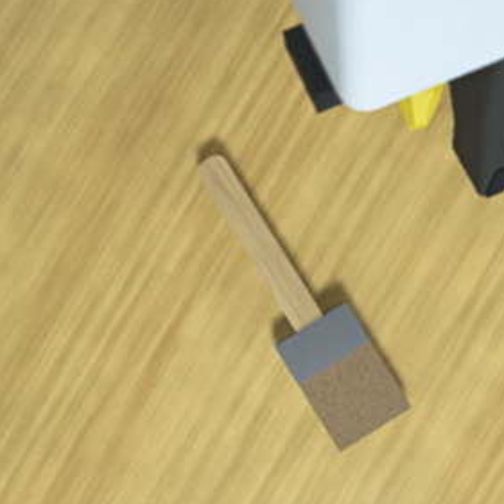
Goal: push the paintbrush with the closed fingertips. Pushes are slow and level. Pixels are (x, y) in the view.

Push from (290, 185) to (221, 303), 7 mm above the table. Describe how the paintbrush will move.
It slides, and turns counterclockwise by about 35° (seen from above).
